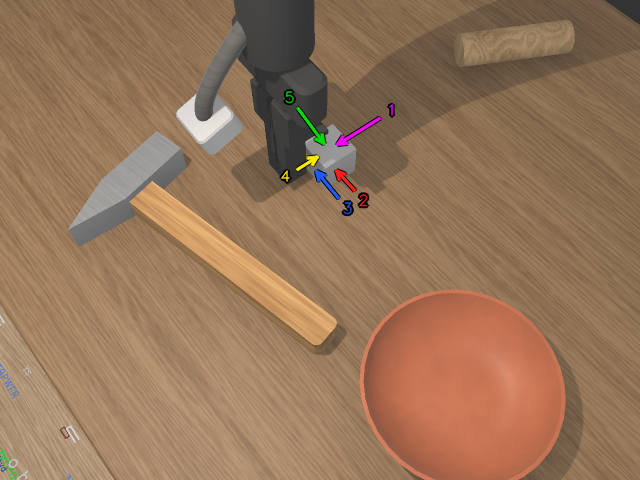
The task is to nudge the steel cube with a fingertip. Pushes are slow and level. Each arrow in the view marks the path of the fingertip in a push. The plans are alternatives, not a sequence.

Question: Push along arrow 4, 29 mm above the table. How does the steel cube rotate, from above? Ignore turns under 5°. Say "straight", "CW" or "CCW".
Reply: straight

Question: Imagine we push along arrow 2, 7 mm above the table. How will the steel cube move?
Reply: It slides along with almost no turn.

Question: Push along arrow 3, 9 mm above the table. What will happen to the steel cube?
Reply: It slides, and turns clockwise by about 35° (seen from above).
